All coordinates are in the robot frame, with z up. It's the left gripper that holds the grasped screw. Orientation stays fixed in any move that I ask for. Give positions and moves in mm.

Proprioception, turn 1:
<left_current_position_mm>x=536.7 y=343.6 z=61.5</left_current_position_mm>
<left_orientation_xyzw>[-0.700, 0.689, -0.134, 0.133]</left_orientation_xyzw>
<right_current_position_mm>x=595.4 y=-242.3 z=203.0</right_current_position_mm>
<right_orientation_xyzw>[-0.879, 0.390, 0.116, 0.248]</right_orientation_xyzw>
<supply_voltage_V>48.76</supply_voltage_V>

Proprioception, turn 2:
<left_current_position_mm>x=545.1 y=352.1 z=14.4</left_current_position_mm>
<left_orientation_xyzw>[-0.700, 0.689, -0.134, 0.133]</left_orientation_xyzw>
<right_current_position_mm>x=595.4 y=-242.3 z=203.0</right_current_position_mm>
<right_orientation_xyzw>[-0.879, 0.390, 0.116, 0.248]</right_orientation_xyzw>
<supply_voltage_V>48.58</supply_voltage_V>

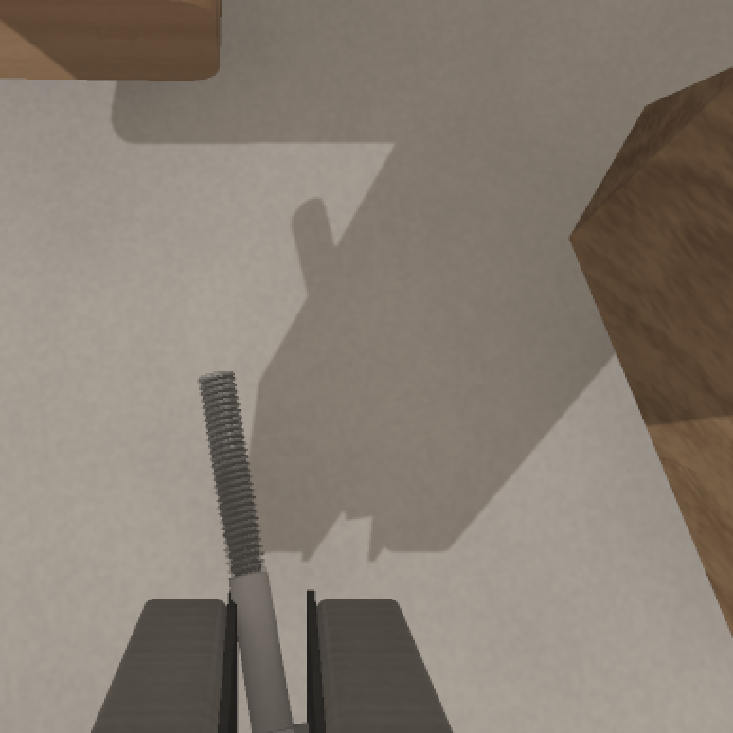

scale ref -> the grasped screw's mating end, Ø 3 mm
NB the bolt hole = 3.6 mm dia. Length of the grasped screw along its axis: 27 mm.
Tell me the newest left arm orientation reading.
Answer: [-0.700, 0.689, -0.134, 0.133]
